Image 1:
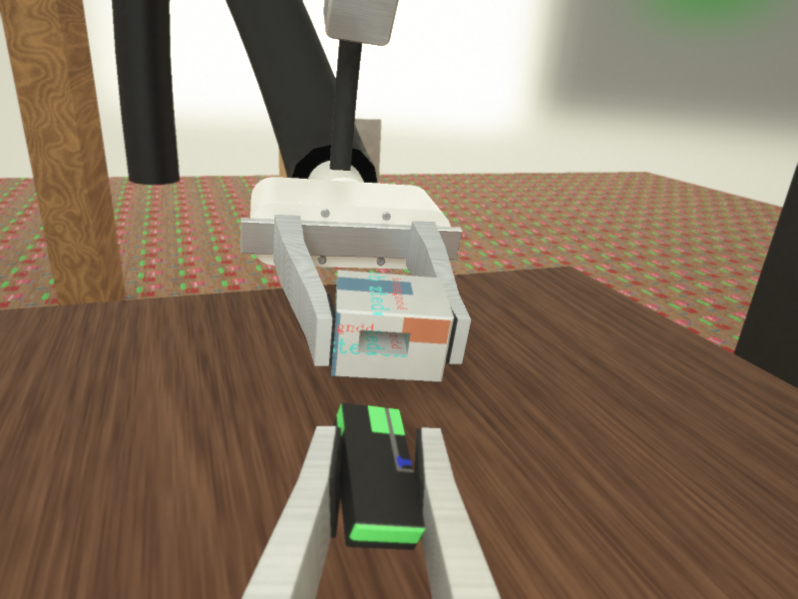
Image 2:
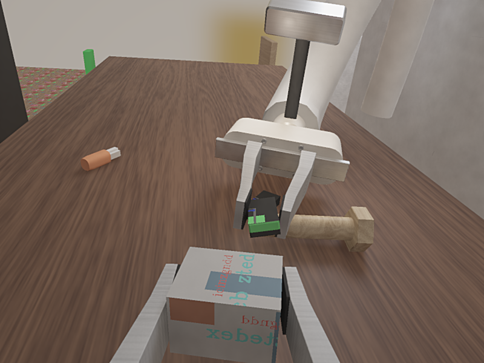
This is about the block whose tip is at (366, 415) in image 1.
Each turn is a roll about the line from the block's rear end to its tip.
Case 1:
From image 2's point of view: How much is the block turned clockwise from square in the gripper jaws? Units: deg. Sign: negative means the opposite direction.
-16.9
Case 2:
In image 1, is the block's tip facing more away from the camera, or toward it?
away
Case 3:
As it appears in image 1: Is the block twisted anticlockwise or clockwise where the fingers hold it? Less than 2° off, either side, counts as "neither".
clockwise
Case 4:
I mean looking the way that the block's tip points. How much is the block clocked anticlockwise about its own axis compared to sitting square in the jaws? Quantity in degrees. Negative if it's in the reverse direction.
-16.9
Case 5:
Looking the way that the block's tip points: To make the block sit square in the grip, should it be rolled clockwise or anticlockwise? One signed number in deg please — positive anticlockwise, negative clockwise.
16.9
